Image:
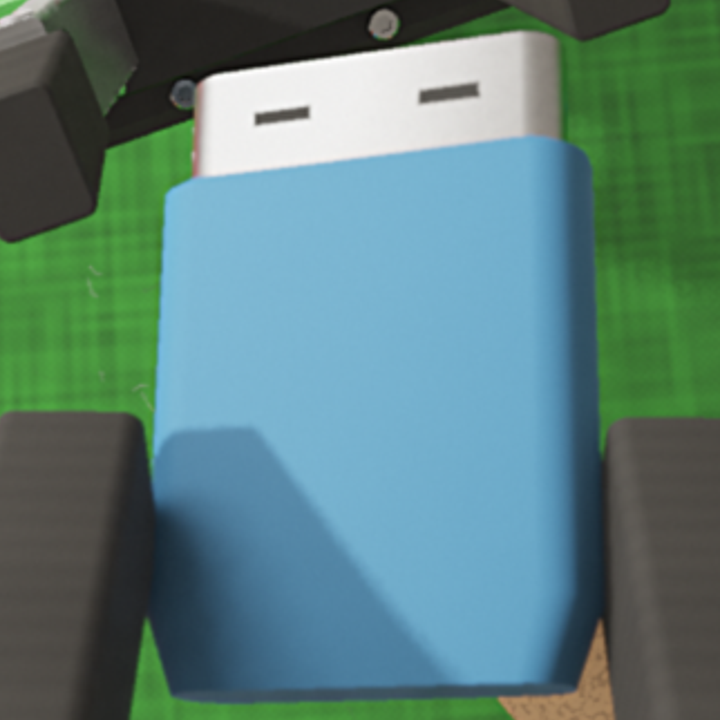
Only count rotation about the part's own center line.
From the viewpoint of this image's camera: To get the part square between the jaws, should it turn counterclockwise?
no
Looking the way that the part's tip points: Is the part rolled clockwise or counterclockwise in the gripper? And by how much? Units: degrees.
counterclockwise, 16 degrees
